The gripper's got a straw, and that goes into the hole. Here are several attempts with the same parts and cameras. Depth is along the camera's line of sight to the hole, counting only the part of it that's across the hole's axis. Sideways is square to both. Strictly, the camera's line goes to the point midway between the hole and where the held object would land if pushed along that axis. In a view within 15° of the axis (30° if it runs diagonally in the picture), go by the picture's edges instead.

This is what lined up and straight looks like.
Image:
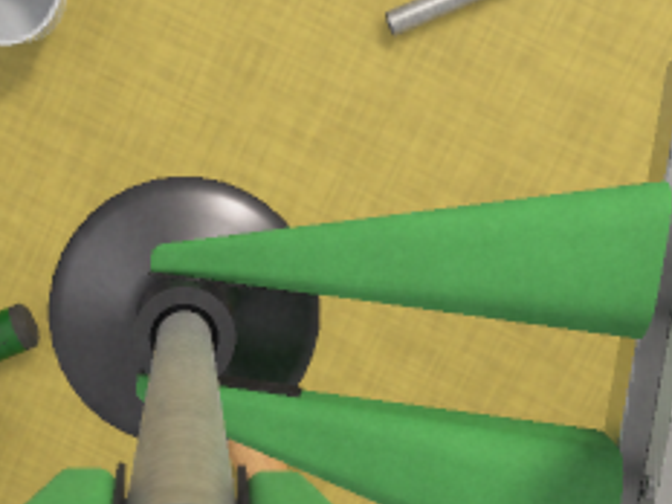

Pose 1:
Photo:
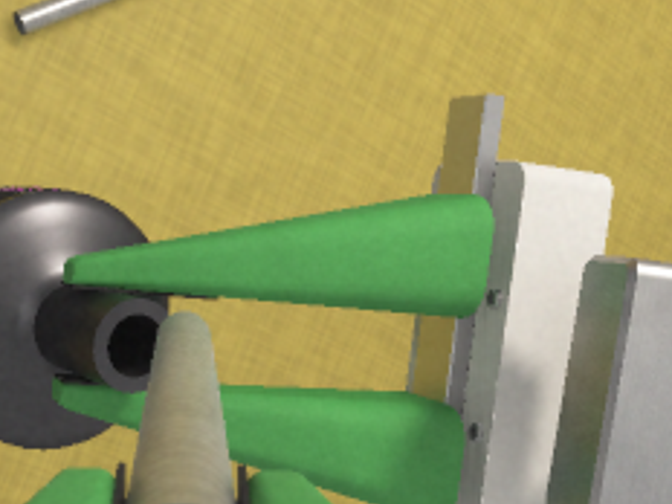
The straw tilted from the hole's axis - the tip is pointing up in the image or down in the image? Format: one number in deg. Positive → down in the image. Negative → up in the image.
-8
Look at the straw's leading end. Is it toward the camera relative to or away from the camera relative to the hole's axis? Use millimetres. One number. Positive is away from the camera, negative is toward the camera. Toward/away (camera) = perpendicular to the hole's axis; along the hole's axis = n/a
-1.5

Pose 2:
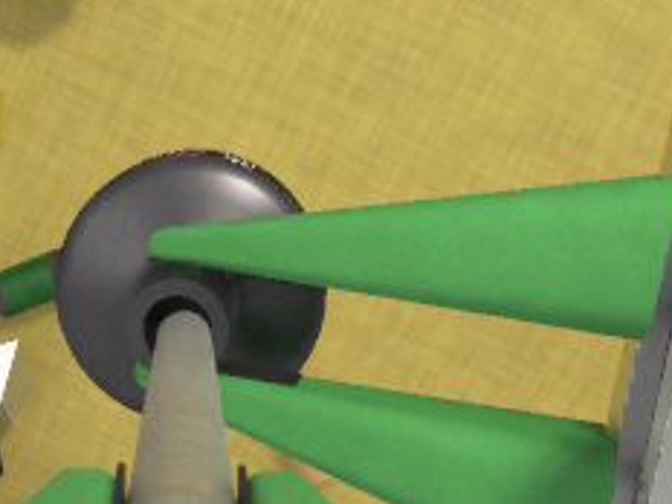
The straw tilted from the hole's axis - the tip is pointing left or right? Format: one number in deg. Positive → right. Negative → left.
-4
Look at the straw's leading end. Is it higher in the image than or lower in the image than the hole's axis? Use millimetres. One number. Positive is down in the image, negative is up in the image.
1.6

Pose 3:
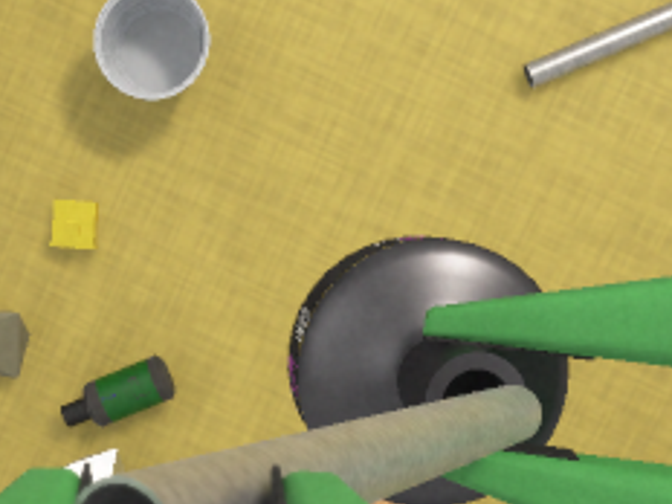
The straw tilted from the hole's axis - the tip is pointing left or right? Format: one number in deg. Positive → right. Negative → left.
29
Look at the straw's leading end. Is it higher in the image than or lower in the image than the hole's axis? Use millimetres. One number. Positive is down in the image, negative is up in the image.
-0.2

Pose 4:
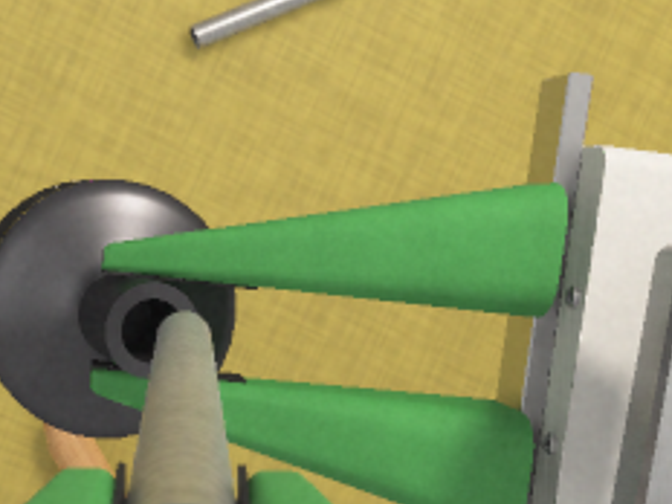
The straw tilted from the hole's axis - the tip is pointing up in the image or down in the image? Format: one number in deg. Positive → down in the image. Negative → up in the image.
-7
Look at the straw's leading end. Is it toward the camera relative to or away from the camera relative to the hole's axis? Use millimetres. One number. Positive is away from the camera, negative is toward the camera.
2.0
